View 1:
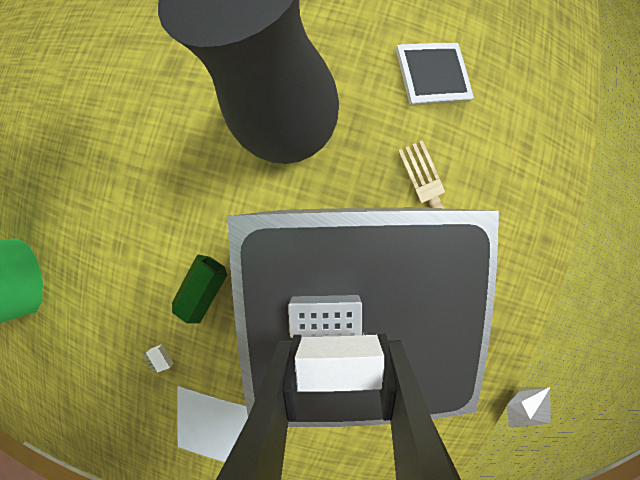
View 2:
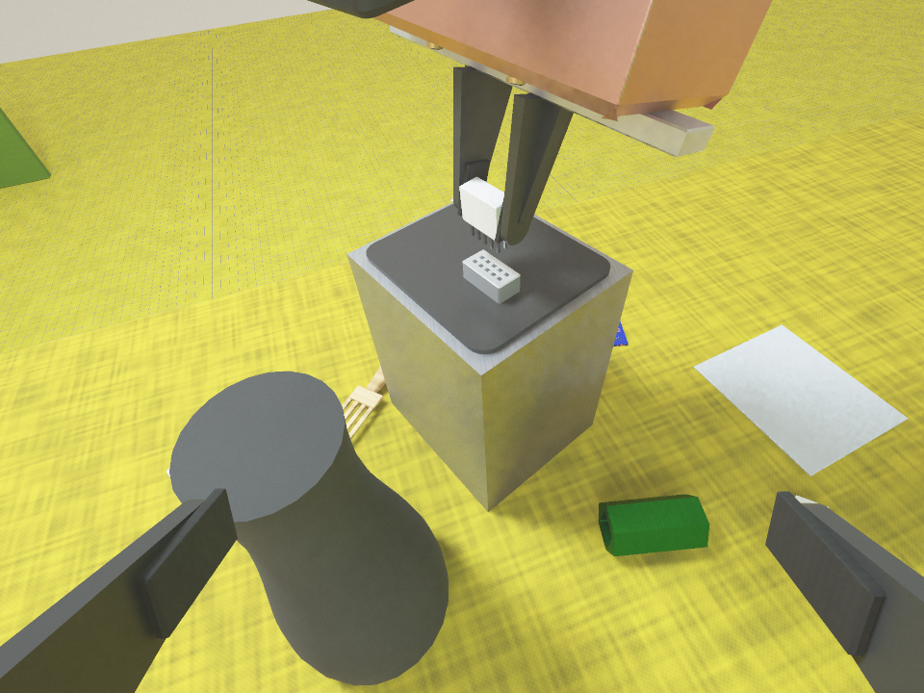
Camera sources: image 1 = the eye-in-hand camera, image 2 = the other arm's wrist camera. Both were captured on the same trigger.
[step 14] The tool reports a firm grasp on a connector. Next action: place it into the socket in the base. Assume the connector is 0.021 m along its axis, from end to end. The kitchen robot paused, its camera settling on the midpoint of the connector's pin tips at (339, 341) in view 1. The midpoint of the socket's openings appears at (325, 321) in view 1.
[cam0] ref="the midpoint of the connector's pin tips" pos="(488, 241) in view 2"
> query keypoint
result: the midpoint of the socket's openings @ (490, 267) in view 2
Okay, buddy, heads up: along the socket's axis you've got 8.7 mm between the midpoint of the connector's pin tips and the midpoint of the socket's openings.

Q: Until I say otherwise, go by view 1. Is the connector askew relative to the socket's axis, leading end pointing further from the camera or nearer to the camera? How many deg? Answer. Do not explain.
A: 4 deg further

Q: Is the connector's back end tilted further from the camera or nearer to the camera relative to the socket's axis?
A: nearer

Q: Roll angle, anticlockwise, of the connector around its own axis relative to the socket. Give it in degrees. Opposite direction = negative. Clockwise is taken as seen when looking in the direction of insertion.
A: 1

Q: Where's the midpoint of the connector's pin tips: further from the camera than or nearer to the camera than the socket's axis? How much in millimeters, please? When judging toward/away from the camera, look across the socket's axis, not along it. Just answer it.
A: 2.7 mm further

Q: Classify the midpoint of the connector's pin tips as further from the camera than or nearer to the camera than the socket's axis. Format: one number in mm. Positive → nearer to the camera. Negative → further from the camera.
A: -2.7

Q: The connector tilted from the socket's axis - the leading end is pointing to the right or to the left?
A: right

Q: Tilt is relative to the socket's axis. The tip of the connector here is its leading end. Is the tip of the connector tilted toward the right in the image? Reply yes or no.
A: yes

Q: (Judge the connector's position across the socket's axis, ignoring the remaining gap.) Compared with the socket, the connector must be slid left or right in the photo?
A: Left

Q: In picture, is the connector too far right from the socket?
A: Yes
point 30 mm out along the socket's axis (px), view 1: (324, 371)
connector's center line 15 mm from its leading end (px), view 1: (339, 363)
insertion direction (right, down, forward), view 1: [0.02, -0.11, 0.99]
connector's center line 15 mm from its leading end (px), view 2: (486, 207)
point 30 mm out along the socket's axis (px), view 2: (489, 196)
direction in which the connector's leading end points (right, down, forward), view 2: [0.09, 0.61, 0.79]
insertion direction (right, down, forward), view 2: [0.06, 0.66, 0.75]
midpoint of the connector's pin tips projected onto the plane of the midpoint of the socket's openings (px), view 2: (489, 259)
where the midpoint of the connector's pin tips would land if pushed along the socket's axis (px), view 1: (338, 329)
